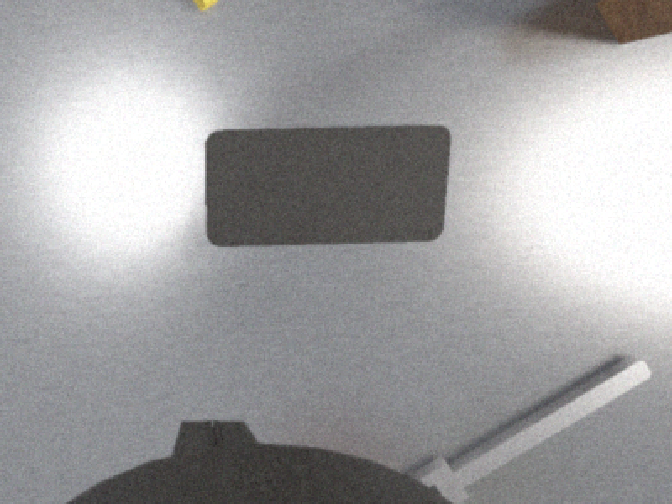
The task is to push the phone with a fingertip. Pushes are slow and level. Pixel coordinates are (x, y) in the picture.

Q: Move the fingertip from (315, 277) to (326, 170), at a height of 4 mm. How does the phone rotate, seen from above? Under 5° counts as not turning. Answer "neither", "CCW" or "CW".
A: neither
